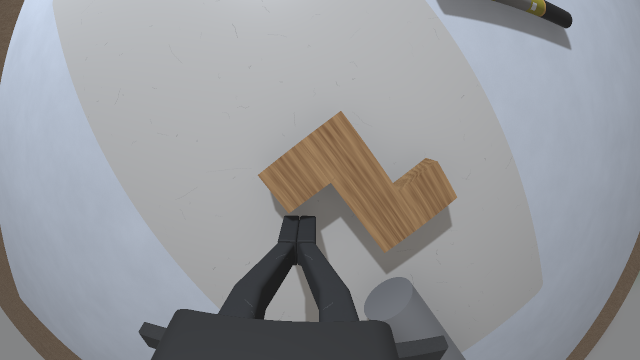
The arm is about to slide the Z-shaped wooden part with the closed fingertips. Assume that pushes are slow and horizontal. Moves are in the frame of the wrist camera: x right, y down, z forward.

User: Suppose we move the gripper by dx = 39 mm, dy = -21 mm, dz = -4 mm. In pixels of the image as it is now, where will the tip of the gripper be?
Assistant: (368, 191)

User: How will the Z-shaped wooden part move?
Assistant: It slides, and turns counterclockwise by about 15° (seen from above).
